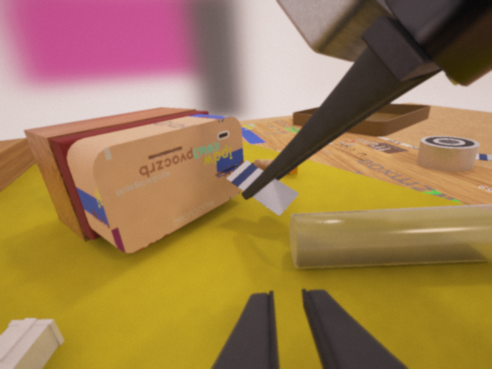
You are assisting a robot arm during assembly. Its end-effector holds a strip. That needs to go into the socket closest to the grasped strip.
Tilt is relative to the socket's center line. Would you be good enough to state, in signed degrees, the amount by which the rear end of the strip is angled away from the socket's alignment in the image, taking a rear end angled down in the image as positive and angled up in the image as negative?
+18°
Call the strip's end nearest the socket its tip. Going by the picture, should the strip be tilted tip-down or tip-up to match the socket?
tip-down
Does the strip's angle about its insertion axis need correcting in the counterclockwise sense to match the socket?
No.
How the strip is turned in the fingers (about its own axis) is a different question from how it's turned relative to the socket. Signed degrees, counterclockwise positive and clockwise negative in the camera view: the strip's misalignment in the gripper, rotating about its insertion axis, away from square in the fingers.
22°
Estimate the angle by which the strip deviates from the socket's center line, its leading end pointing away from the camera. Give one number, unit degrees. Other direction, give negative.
-11
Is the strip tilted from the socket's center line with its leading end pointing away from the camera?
No
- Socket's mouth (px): (226, 170)
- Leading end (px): (236, 169)
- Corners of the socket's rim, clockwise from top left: (215, 174), (237, 164), (237, 167), (216, 176)
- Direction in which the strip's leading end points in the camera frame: [-0.76, -0.51, 0.40]
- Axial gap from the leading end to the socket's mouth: 0.91 cm
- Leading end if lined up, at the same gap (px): (237, 173)
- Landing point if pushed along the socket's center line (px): (226, 167)
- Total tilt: 21°
